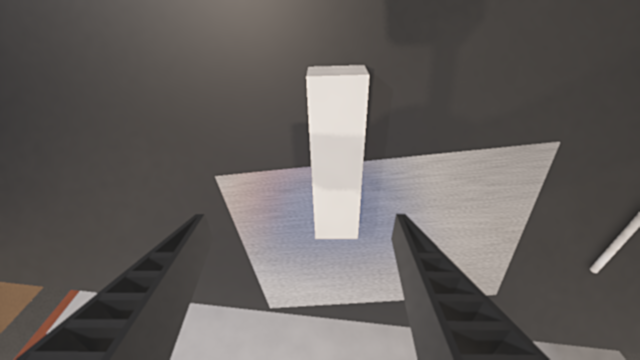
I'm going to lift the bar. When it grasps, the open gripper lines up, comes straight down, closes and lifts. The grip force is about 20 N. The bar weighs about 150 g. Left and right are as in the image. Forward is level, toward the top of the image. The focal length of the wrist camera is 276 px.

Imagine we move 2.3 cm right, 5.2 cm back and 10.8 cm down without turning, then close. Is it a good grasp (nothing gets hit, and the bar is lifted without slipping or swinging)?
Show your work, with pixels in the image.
Open fingertips: (293, 179) and (385, 179)
Their height above the table: 2.2 cm
Way in: clear.
The fingers overlap it by 0.4 cm from their tips.
Width at the pads: 4.0 cm
Once gripped, the pads press on it head-on.
Weight: about 150 g
Center of mass: (336, 164), 0.9 cm horizontally from the middle of where it's gripped
The pads can hold that.
Answer: Yes.

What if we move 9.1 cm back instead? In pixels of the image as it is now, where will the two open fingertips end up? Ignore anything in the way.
(243, 333) and (370, 334)

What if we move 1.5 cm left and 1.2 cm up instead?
(159, 249) and (360, 249)
